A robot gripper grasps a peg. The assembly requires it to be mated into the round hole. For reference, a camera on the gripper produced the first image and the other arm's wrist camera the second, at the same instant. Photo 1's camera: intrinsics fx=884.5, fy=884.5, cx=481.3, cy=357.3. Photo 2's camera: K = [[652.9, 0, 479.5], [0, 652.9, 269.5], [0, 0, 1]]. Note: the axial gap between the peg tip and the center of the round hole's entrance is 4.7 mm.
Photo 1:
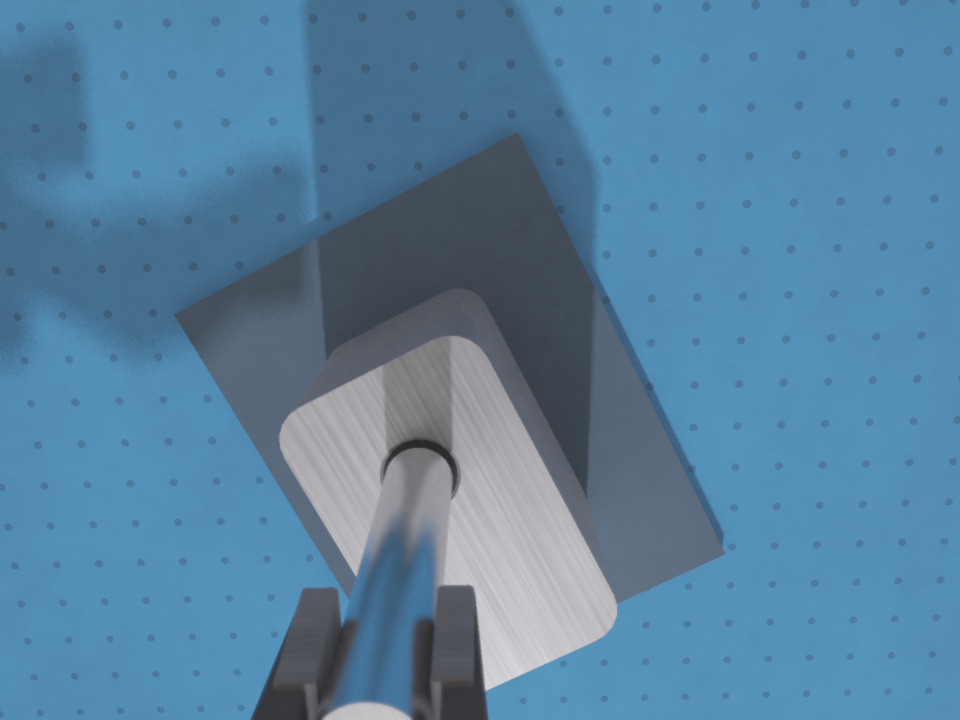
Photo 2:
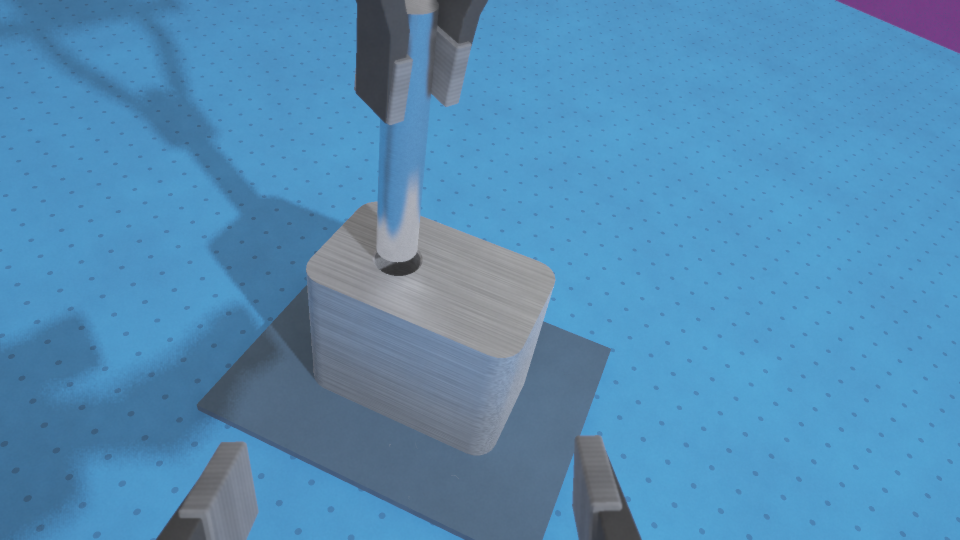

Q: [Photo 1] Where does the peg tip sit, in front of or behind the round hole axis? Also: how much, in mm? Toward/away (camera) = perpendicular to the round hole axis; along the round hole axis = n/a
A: 0.9 mm in front
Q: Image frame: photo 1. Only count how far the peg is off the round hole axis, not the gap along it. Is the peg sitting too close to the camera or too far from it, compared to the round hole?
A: Too close
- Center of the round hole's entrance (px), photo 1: [420, 475]
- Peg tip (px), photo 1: [418, 479]
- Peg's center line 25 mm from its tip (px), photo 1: [410, 525]
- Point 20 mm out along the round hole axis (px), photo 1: [414, 510]
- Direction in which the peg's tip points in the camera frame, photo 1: [0.00, -0.24, 0.97]
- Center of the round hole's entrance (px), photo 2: [397, 258]
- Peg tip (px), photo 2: [396, 248]
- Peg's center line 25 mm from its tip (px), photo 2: [399, 196]
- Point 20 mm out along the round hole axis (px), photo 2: [400, 219]
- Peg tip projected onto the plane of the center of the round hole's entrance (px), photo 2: [396, 256]
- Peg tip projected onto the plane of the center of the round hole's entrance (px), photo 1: [420, 472]
